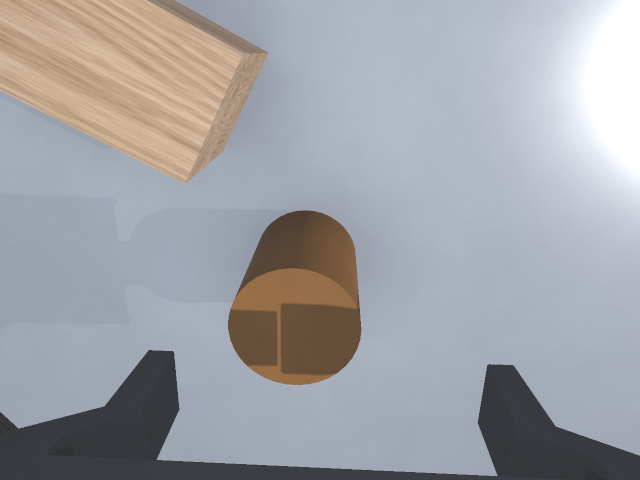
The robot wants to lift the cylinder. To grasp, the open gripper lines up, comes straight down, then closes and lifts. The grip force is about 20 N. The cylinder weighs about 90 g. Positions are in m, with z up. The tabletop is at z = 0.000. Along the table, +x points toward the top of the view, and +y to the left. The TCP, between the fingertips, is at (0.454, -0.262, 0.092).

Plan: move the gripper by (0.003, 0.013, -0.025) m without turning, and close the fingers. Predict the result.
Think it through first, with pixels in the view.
Open fingertips: (159, 326) and (422, 336)
Their height above the table: 0.066 m
Way in: clear.
Between the pads: nothing. They close 0.004 m short of it.
Answer: The fingers miss it, and close on air.

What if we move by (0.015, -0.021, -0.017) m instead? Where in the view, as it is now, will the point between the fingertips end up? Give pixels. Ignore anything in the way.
(398, 313)

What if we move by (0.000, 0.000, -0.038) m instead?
(330, 321)

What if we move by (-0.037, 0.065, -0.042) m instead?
(165, 394)

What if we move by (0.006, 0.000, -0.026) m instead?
(330, 324)

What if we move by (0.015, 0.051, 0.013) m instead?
(123, 367)

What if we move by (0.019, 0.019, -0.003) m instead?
(259, 322)

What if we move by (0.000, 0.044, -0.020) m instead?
(195, 345)
